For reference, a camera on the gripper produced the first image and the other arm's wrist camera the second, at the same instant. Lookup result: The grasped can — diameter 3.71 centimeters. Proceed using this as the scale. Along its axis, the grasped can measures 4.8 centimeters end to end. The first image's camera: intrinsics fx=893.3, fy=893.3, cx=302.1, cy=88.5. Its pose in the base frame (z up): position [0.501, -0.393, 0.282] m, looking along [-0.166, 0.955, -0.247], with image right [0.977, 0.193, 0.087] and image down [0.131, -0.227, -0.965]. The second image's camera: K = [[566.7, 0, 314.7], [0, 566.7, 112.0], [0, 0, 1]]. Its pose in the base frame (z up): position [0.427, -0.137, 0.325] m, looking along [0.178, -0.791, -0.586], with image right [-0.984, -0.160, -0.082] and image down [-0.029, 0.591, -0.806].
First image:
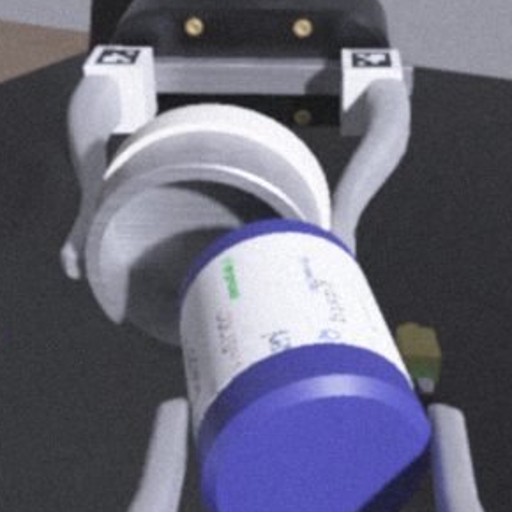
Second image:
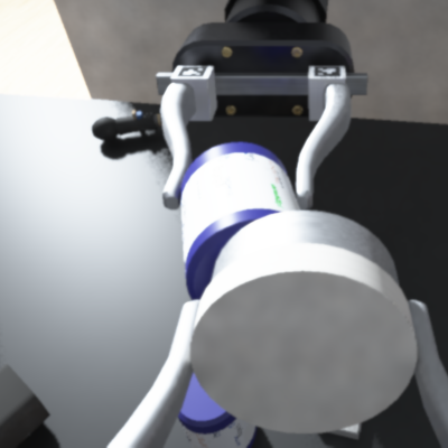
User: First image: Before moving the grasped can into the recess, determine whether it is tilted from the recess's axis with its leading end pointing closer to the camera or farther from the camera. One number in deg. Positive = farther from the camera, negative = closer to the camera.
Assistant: 2.6

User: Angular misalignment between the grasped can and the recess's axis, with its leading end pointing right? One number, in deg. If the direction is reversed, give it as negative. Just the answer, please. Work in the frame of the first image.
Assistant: -13.5

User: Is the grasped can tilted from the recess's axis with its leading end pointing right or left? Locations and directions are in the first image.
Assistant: left

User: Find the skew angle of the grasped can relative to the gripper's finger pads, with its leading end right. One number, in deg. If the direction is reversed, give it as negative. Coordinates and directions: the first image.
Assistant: -13.7

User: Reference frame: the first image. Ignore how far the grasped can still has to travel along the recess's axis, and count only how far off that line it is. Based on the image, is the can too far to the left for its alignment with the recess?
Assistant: No

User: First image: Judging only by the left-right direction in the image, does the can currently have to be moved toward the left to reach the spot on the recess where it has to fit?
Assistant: Yes
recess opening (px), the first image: (202, 268)
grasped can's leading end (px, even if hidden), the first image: (269, 292)
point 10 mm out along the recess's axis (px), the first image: (195, 299)
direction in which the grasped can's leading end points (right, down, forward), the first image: [-0.20, -0.40, 0.89]
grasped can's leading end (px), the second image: (254, 278)
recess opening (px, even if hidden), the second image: (305, 285)
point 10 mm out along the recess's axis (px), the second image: (305, 260)
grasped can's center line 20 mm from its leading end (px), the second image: (245, 234)
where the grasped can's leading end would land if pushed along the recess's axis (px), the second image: (252, 290)
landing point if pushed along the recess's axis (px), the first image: (271, 277)
